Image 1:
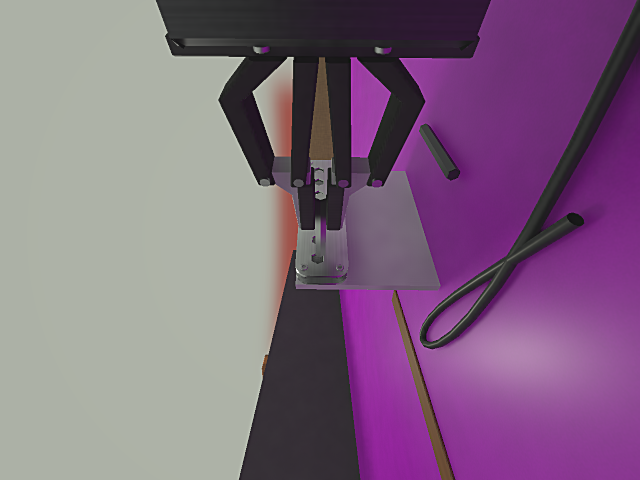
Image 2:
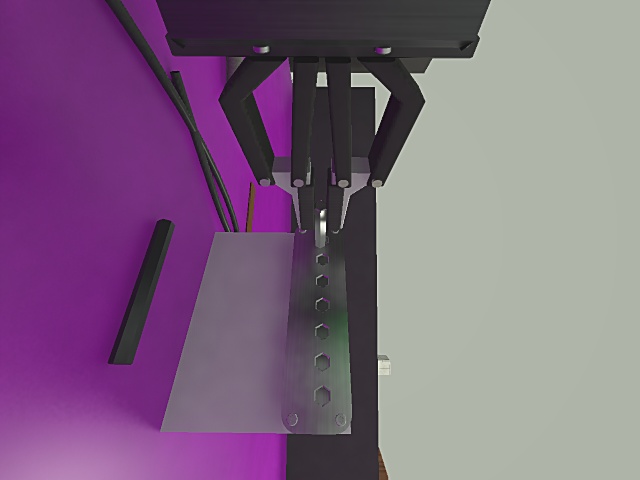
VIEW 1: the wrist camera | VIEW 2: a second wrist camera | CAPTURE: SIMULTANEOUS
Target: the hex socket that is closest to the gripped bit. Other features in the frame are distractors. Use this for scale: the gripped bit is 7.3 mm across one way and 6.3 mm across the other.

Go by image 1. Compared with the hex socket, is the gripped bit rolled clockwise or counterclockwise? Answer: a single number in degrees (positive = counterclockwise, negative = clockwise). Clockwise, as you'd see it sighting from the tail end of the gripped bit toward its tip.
0
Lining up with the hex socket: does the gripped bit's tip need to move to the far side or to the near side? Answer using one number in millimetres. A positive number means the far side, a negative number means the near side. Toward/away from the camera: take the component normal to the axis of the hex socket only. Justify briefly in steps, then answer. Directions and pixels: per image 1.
Image 1: tip at (320, 253), hex socket at (317, 258)
Image 2: tip at (320, 243), hex socket at (322, 239)
Let g be the gap along the axis, d the offset away from image 1's camera, and s the offset to the right in image 1
s ≈ 1.7 mm
In image 1 it looks 3.2 mm out along the axis: 0.57 g + 0.82 d - 0.01 s = 3.2
In image 2 it looks -2.7 mm out along the axis: 0.55 g - 0.83 d - 0.02 s = -2.7
Solving: g = 0.5 mm, d = 3.6 mm
Answer: -3.6
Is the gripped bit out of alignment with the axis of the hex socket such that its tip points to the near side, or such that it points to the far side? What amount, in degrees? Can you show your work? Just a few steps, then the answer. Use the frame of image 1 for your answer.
If it were straight, the gripped bit would be seen about 36° from end-on
It's seen about 43° from end-on
Its tail end leans 43 - 36 = 7° to the far side, so its tip points to the near side
Answer: 7 deg to the near side
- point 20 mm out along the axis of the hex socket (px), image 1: (317, 238)
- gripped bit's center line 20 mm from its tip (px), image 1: (320, 230)
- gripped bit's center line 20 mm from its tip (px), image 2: (320, 229)
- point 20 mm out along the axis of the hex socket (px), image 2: (323, 221)
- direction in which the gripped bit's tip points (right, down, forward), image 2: [-0.01, 0.47, 0.88]
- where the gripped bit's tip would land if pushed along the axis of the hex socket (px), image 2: (320, 244)
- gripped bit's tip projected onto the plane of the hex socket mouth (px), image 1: (320, 253)
